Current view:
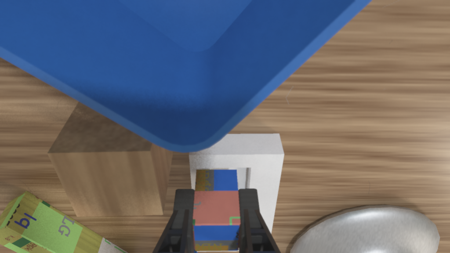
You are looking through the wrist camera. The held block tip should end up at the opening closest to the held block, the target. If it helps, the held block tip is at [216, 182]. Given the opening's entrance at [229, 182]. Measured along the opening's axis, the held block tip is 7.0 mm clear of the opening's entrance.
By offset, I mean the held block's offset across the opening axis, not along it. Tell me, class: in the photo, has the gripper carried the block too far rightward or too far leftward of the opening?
It has carried it too far leftward.
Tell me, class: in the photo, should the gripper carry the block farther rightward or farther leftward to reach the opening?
It should carry it farther rightward.
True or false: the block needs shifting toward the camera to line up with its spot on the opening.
False
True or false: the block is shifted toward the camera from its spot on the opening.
True
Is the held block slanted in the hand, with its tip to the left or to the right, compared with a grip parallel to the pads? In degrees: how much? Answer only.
0.0°
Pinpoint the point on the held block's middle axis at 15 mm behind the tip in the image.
[216, 208]
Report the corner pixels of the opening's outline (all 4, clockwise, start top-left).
[210, 169], [249, 168], [247, 194], [210, 195]
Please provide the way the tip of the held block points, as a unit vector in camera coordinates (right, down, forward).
[-0.02, -0.61, 0.80]
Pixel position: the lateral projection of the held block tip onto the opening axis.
[229, 193]
